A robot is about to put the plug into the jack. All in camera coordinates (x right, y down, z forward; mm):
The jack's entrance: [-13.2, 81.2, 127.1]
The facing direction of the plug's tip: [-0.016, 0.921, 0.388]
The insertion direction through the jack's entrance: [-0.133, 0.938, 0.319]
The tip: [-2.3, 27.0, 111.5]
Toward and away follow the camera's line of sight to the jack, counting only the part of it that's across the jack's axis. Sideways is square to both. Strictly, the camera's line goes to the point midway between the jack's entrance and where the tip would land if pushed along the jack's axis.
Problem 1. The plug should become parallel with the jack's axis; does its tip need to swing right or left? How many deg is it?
Left, 6.5°
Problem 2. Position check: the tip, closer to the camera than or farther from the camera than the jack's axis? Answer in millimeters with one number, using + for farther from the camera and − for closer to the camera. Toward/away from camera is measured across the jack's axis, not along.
2.9
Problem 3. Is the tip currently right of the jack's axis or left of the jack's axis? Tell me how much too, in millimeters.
Right, 3.2 mm
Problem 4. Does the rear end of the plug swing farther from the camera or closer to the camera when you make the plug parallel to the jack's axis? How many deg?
Farther, 4.4°
